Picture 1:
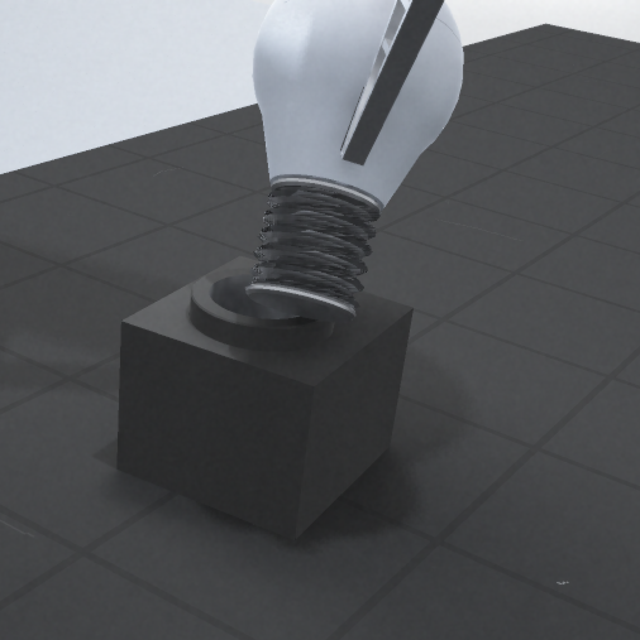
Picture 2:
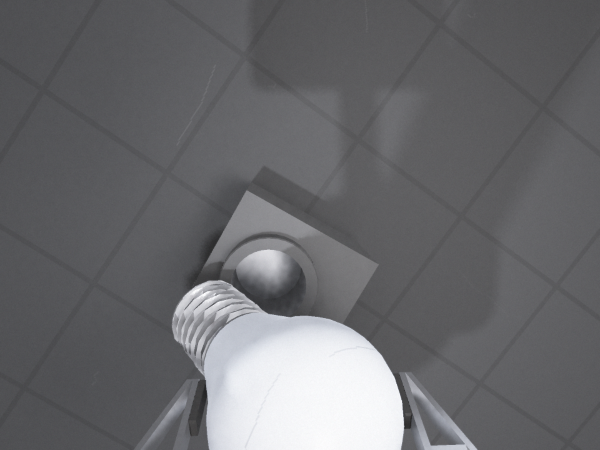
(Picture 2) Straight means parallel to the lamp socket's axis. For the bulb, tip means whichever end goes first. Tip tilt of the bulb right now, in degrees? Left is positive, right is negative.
+34°
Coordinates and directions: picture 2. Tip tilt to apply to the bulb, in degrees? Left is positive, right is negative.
-34°
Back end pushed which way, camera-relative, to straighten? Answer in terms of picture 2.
Toward the camera.
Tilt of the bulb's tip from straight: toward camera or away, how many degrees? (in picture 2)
Toward, 3°
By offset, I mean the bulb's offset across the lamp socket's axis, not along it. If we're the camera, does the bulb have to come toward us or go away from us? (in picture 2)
toward us
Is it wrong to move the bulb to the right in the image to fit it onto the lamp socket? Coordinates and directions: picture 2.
No
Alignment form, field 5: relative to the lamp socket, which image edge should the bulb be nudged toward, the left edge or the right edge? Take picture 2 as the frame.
Right edge
